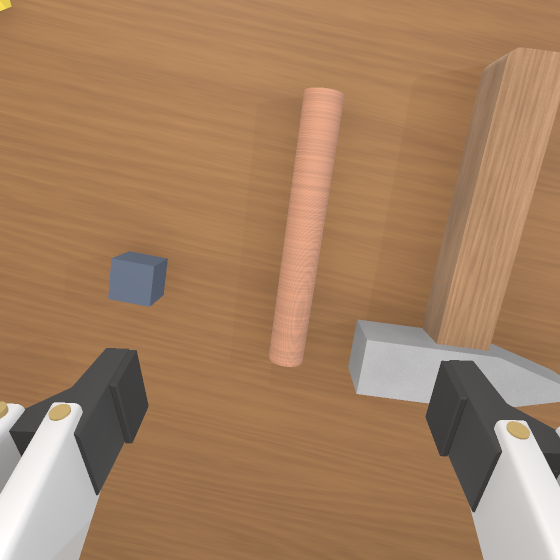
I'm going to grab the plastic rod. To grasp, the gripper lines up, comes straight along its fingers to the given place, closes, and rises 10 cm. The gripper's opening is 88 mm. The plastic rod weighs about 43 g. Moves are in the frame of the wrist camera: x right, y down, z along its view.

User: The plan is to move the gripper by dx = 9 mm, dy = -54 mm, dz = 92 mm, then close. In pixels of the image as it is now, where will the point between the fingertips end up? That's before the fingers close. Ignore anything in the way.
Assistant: (300, 239)

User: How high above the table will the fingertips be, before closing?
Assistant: 11 mm

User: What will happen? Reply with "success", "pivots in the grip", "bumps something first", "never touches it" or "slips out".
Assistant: success
